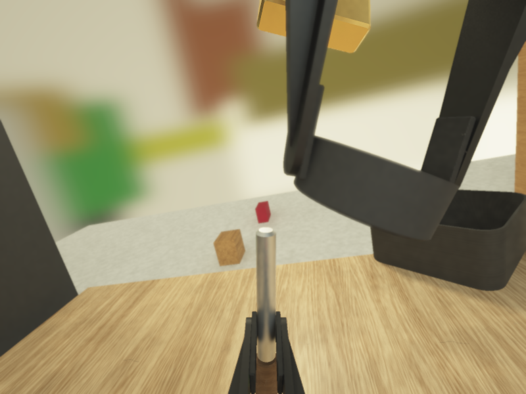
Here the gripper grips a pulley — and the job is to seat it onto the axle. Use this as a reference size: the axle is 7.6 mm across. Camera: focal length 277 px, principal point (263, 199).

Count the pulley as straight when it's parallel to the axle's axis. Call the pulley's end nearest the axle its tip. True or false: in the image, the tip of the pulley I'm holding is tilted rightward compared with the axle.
False
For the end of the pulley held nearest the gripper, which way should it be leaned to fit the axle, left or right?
left
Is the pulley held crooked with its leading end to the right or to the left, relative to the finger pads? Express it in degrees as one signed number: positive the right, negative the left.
-10
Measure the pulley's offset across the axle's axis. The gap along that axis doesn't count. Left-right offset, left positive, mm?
-29.8 mm
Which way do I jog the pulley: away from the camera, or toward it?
away
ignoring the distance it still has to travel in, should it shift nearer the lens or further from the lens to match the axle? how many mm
further from the lens, 9.9 mm
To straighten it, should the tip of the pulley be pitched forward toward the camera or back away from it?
The tip should be pitched back away from the camera.
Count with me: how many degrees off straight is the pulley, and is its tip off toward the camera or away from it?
4 degrees, toward the camera.
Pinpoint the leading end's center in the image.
(356, 208)
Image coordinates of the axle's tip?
(265, 229)
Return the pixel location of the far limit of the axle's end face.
(266, 227)
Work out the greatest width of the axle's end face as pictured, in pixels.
14
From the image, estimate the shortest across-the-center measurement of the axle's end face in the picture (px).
5
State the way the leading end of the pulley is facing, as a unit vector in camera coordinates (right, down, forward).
[-0.33, 0.91, 0.24]
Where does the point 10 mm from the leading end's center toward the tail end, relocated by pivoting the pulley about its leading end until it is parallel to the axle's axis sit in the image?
(359, 176)
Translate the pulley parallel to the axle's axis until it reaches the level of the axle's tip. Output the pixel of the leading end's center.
(353, 246)
